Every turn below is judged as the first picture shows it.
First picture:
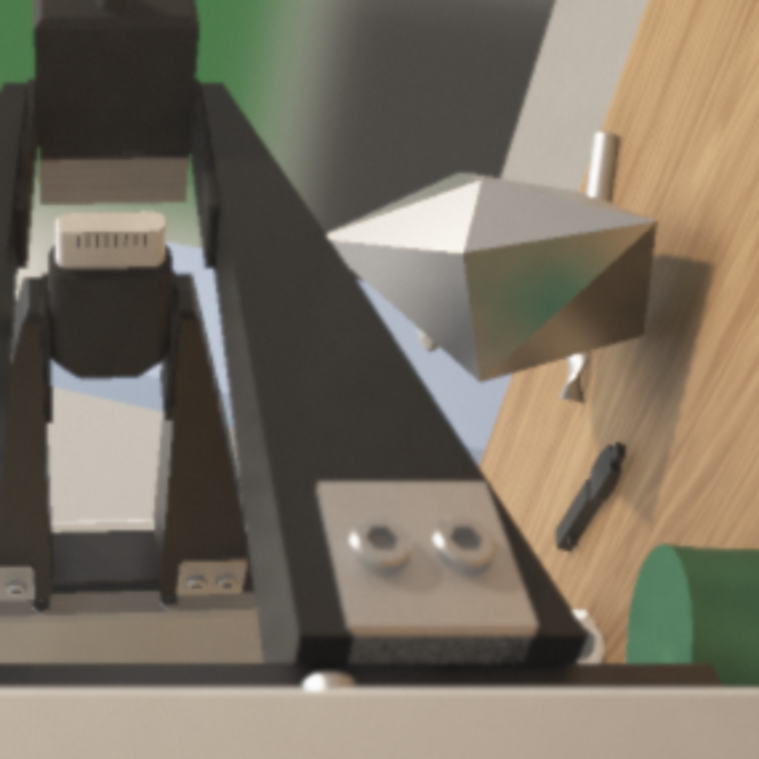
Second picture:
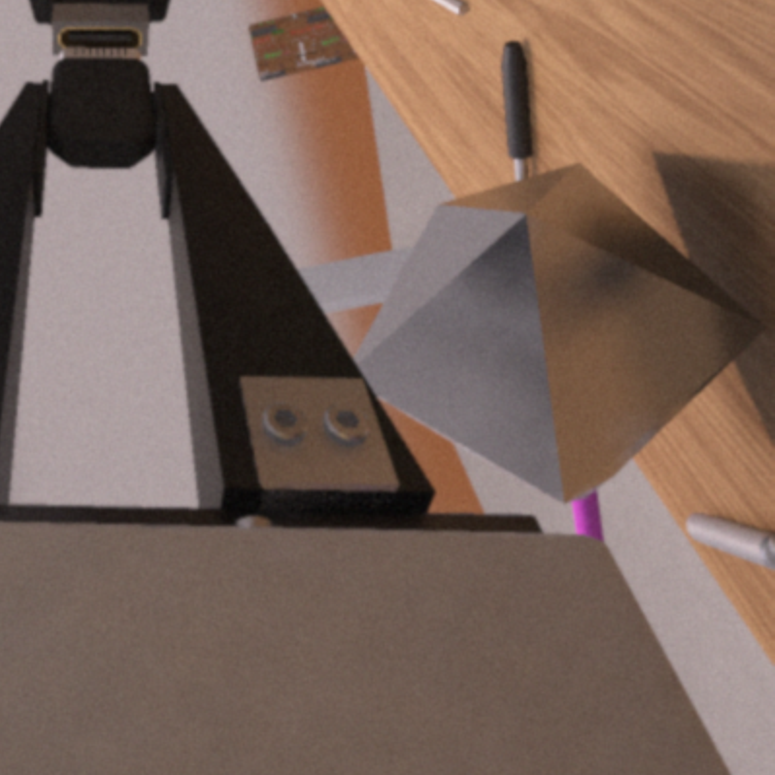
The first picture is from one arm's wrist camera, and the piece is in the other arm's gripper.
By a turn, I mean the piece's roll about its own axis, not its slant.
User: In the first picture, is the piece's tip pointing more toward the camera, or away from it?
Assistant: Toward
